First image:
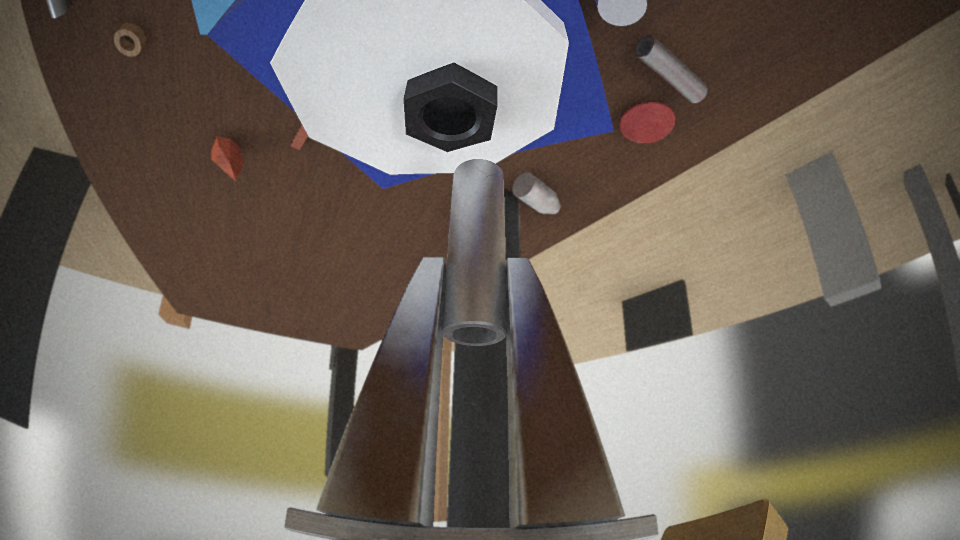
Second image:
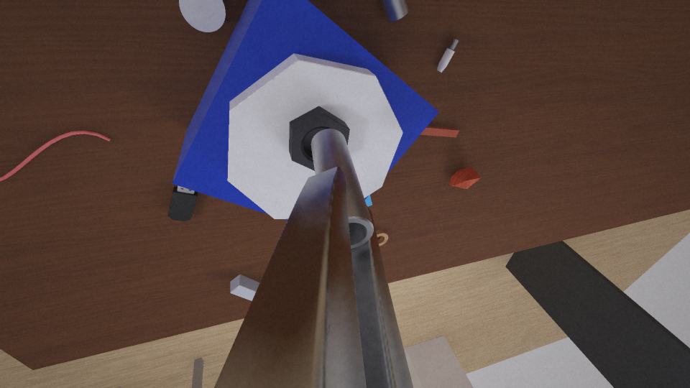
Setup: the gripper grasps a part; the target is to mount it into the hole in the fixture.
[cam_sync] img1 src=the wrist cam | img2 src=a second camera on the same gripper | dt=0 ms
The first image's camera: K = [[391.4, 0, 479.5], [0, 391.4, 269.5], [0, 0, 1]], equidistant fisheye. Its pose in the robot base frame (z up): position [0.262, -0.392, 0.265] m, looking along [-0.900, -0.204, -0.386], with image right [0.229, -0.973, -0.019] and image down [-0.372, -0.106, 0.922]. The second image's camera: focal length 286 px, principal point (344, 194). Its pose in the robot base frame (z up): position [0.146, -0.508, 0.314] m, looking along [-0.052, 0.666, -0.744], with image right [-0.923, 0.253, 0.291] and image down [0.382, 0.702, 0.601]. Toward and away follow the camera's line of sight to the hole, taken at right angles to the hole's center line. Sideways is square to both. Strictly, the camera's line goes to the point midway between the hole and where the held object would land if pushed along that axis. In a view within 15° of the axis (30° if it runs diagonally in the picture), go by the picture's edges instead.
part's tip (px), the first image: (478, 176)
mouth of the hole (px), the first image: (449, 120)
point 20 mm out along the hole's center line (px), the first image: (446, 155)
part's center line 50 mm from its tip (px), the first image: (475, 284)
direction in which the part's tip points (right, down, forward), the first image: [0.02, -0.86, 0.51]
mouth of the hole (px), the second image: (320, 145)
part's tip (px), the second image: (328, 144)
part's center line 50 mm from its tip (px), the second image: (342, 203)
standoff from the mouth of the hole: 2.62 cm
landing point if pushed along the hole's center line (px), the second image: (318, 125)
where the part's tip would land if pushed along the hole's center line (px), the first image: (479, 130)
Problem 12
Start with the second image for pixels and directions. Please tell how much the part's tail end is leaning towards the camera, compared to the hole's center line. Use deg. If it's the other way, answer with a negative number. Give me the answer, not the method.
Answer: -1.0
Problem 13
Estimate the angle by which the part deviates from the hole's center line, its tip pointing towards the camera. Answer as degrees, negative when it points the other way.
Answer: 1.0
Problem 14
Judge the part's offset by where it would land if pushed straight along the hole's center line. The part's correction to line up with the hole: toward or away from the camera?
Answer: Away
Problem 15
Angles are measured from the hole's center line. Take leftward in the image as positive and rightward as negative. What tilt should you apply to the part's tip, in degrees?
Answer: 8.0°
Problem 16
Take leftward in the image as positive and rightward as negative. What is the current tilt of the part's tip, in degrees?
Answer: -8.0°
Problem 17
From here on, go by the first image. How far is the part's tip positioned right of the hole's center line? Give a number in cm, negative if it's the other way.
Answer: 1.37
